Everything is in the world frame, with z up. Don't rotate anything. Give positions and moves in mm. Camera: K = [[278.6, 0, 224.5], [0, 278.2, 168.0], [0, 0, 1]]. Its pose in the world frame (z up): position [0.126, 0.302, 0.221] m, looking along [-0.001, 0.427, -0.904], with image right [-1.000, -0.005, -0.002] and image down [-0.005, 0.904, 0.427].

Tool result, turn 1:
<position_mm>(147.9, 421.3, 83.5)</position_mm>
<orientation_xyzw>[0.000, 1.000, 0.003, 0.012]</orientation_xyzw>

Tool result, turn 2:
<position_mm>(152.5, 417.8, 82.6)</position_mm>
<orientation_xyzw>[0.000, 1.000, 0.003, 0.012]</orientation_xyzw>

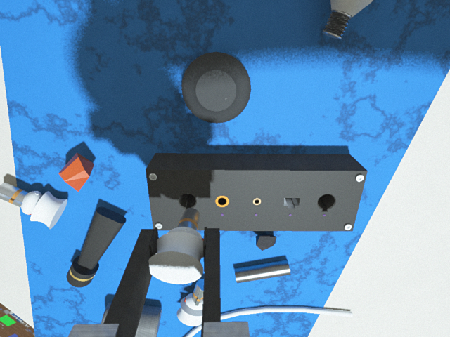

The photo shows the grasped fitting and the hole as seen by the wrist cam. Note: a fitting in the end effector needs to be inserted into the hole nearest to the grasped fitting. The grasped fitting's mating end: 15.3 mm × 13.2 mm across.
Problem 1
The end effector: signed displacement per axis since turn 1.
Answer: (4.6, -3.5, -0.9)

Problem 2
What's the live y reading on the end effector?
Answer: 417.8 mm

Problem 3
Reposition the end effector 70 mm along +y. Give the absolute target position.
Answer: (152.5, 487.8, 82.6)
